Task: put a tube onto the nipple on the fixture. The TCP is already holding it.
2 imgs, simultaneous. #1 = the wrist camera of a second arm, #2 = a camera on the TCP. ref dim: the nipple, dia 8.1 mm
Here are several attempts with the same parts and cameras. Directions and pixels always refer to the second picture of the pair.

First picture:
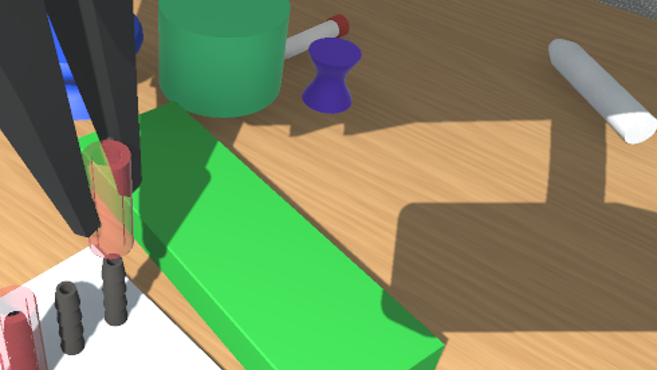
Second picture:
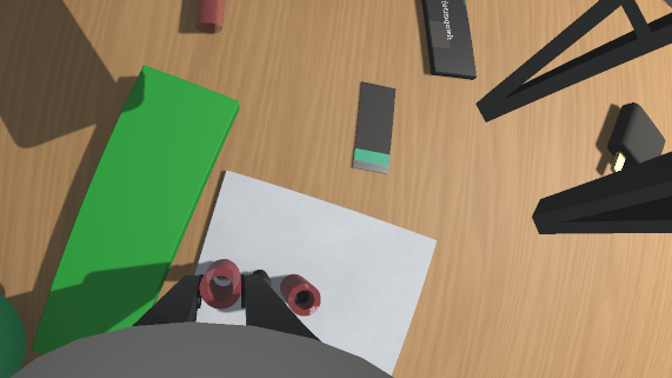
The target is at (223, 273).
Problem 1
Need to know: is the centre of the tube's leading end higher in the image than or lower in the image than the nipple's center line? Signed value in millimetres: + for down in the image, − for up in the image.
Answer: 0
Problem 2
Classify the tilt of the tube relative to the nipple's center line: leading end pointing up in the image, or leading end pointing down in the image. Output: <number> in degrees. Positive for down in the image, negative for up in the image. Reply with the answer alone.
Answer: 0
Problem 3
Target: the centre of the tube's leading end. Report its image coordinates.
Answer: (223, 275)
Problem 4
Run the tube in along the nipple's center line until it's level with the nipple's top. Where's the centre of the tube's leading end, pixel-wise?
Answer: (223, 273)

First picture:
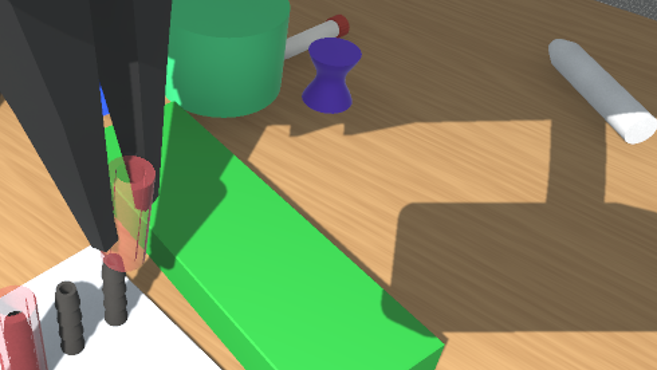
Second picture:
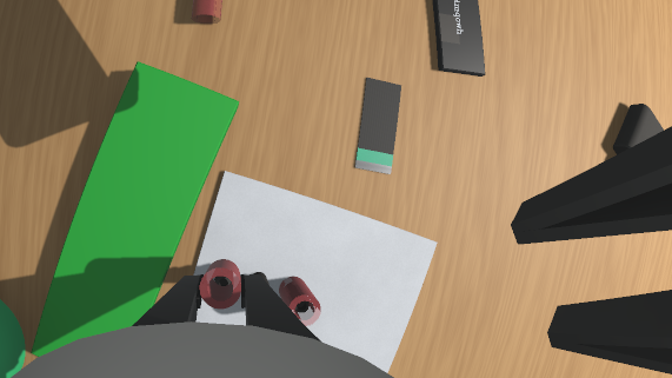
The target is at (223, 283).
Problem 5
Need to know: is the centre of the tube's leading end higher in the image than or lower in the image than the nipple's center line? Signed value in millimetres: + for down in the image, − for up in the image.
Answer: -4
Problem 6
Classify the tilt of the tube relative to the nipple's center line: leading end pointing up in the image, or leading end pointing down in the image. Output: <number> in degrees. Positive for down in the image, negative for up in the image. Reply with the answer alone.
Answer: +6
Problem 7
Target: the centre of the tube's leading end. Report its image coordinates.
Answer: (223, 275)
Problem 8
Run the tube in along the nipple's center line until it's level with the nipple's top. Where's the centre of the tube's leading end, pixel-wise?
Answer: (223, 273)

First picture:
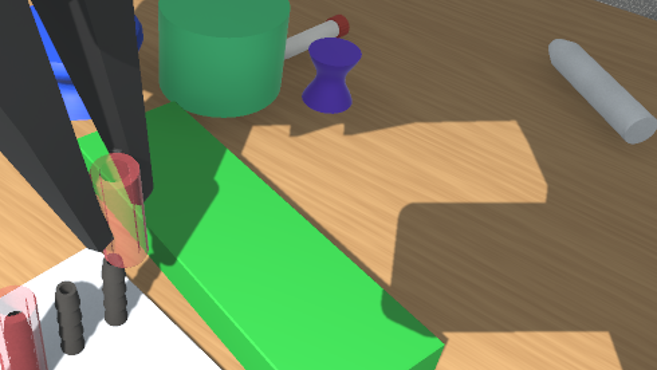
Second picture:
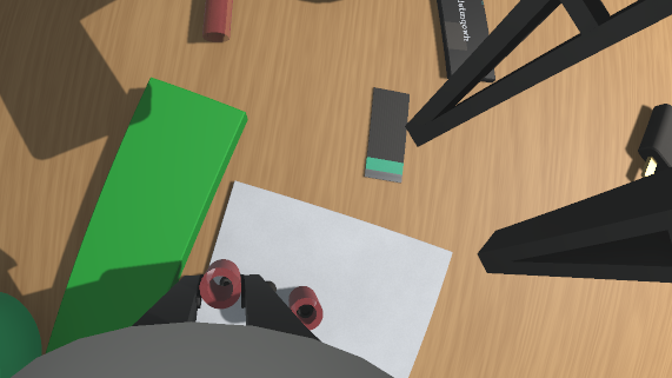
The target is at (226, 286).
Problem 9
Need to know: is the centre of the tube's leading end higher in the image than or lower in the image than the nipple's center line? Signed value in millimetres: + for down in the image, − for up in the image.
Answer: -5
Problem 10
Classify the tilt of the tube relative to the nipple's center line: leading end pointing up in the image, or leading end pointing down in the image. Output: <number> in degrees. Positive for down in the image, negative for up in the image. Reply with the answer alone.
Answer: 0
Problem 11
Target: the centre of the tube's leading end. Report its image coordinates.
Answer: (223, 275)
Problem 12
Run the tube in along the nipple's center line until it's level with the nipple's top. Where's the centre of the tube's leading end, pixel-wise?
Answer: (225, 273)

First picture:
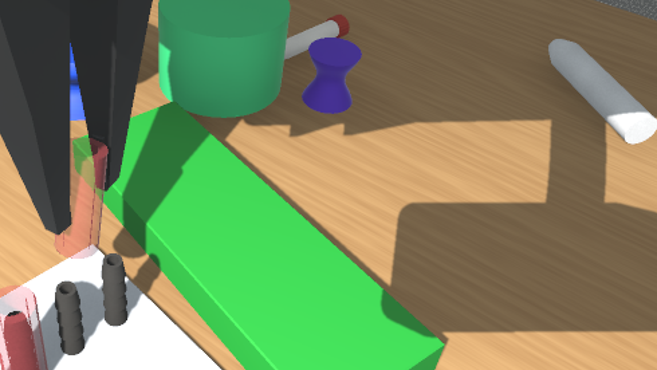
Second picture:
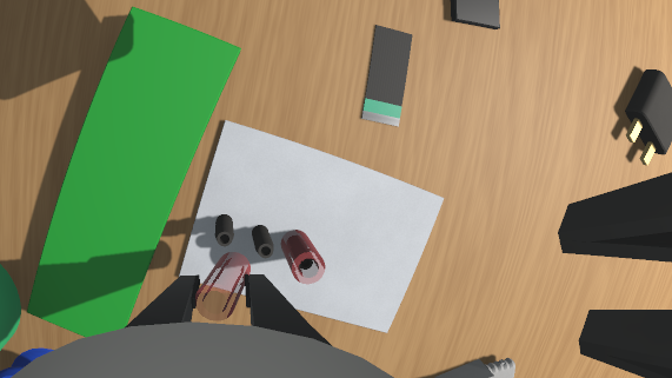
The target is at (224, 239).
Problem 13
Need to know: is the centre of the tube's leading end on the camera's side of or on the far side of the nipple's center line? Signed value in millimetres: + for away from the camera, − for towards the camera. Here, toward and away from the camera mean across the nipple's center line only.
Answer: +11
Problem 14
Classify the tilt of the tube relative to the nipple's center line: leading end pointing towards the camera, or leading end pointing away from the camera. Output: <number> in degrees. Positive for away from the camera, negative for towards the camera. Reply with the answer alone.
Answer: +1
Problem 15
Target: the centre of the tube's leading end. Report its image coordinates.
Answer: (233, 267)
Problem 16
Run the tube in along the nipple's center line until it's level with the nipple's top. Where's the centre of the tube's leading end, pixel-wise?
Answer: (233, 264)

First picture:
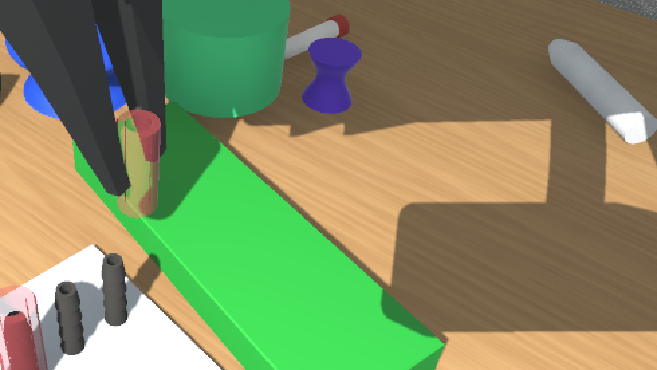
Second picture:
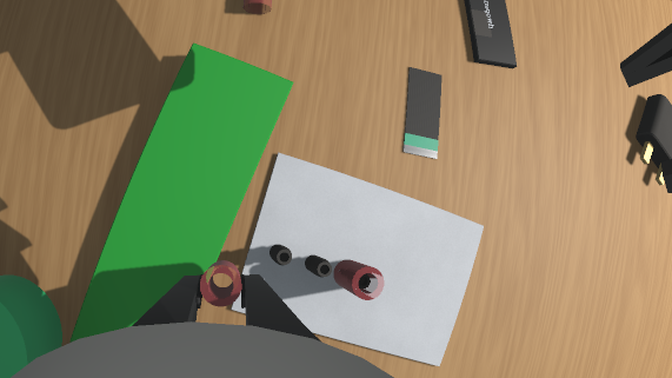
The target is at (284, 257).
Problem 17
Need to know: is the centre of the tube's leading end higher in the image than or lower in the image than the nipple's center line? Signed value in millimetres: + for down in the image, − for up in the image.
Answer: +8
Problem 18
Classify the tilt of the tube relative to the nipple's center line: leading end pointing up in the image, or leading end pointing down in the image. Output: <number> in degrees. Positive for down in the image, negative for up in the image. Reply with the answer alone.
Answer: +2
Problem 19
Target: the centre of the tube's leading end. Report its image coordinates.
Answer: (223, 277)
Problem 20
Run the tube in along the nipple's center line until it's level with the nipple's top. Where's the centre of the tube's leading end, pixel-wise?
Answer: (223, 277)

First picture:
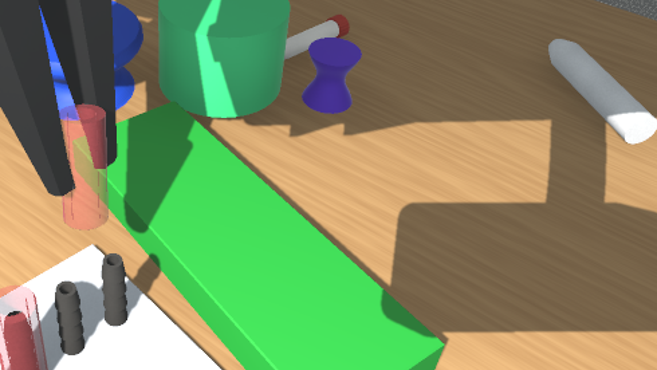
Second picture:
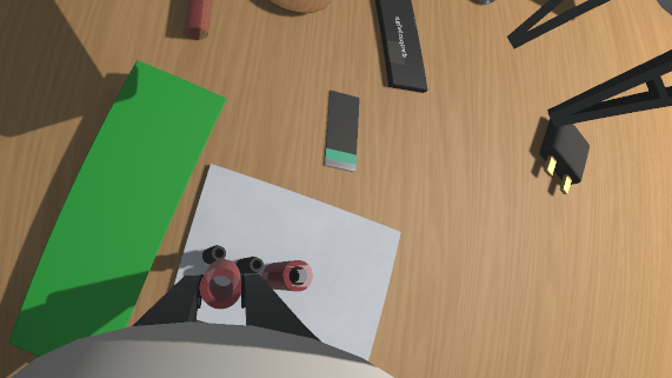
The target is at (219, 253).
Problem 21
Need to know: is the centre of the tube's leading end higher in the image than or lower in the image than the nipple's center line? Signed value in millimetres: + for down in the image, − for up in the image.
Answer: +10
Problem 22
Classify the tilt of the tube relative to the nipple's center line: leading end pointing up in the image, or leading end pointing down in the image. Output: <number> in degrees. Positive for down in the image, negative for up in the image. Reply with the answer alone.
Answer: -7
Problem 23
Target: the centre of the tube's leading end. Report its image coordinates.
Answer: (223, 275)
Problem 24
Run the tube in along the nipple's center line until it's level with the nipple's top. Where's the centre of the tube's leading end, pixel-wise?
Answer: (218, 275)
